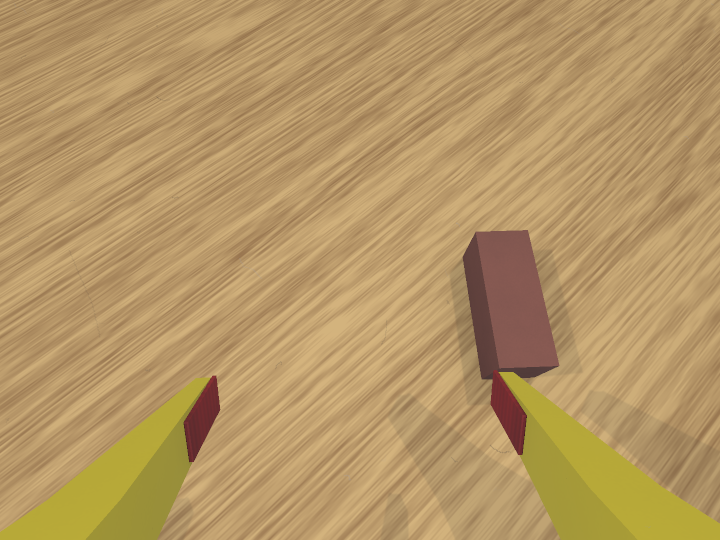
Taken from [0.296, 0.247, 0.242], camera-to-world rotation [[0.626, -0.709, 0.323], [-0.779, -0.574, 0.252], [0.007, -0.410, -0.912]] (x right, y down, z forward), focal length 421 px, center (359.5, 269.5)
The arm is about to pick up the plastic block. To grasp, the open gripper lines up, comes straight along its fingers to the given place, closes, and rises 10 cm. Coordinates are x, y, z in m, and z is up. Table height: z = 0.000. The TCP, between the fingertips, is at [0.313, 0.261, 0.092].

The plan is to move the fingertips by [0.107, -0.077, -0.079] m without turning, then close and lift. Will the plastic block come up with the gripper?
No.
